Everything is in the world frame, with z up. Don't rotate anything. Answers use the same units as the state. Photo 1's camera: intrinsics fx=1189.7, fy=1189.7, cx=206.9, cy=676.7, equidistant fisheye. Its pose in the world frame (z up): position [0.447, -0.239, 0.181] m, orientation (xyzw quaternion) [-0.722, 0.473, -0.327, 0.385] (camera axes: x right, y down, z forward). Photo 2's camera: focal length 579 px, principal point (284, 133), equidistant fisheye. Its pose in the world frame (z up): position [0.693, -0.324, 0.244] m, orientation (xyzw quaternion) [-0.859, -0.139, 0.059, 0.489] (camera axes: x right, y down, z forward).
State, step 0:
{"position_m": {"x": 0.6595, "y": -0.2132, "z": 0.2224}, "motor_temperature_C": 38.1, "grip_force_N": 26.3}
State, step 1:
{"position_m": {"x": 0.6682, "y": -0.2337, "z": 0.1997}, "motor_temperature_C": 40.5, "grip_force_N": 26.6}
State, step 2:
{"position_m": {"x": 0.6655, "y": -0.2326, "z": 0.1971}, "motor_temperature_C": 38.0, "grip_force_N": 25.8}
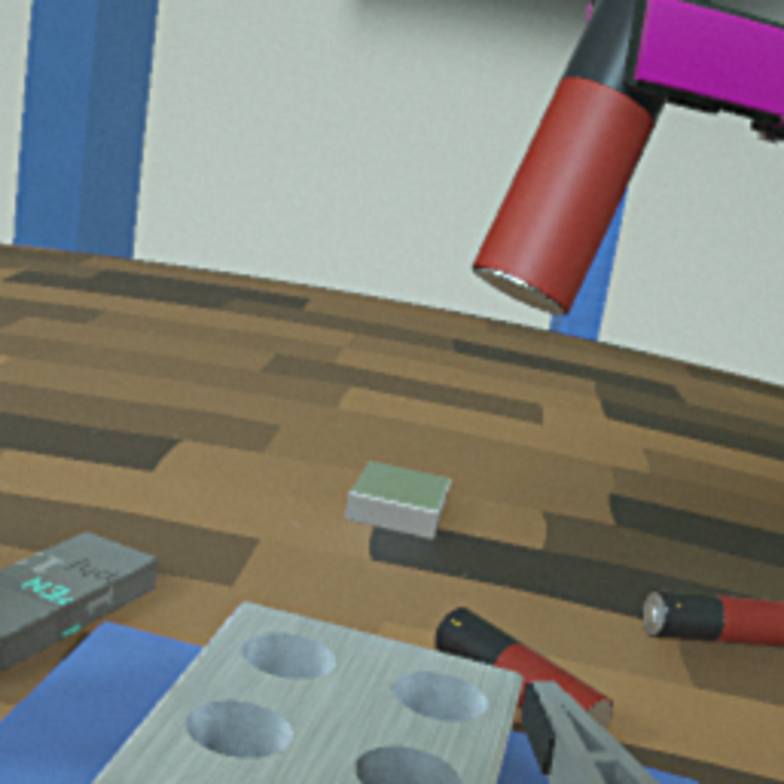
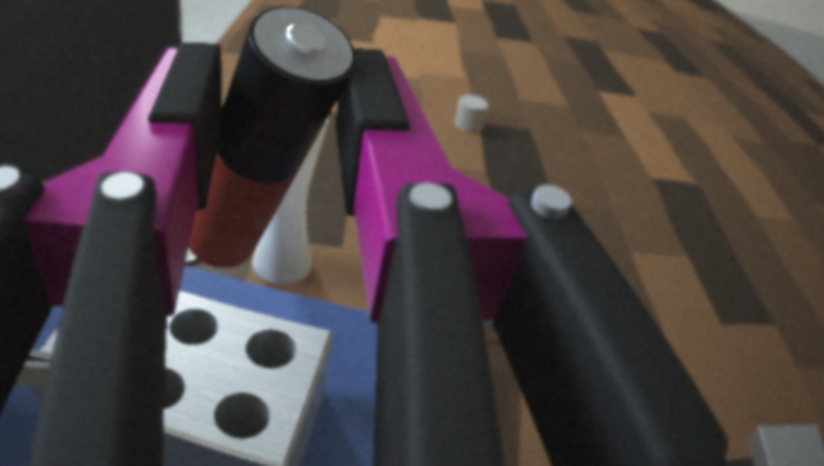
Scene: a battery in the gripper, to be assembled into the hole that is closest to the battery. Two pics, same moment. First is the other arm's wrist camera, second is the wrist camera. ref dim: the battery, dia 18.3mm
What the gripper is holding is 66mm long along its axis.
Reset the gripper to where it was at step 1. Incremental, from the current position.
{"x": 0.0027, "y": -0.0011, "z": 0.0026}

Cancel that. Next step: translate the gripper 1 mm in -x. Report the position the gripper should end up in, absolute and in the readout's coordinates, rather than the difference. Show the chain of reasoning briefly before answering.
Now at {"x": 0.6655, "y": -0.2326, "z": 0.1971}
Move by {"x": -0.0010, "y": 0.0000, "z": 0.0000}
x: 0.6655 - 0.0010 = 0.6645
y: -0.2326 + 0.0000 = -0.2326
z: 0.1971 + 0.0000 = 0.1971
Answer: {"x": 0.6645, "y": -0.2326, "z": 0.1971}
